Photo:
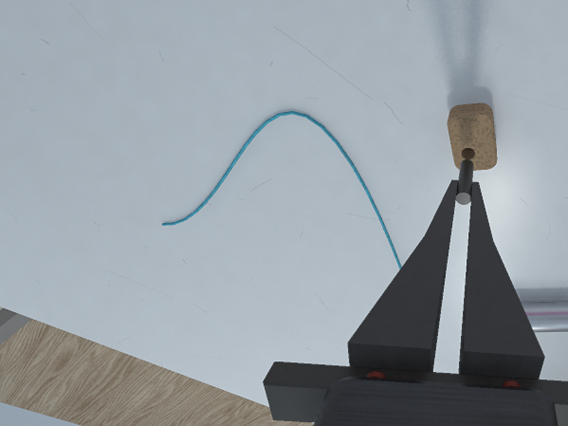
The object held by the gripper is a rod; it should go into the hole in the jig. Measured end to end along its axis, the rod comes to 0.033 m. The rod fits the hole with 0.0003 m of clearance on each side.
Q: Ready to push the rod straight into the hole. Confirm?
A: Yes. It's lined up and straight, so guide it straight in.
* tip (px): [467, 165]
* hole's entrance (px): [468, 154]
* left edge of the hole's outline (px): [461, 153]
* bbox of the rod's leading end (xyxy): [460, 159, 473, 170]
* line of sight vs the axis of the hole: 32°
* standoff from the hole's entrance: 13.6 mm
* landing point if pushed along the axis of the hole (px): [468, 153]
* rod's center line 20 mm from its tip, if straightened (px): [465, 184]
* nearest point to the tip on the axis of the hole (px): [467, 165]
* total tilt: 0°
